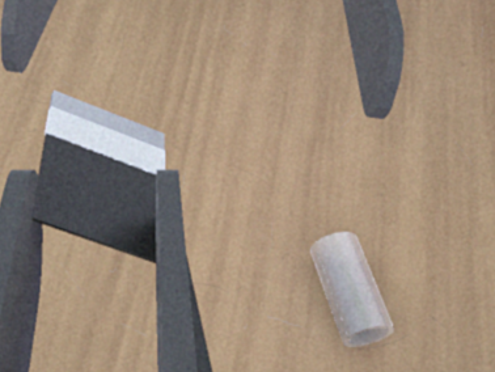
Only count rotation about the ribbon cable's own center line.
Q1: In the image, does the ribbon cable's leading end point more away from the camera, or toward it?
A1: away

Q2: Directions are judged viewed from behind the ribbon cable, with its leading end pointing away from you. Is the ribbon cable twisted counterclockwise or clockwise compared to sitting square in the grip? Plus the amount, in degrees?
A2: clockwise, 26°

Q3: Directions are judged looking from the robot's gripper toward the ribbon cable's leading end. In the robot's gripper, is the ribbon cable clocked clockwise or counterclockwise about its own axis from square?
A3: clockwise
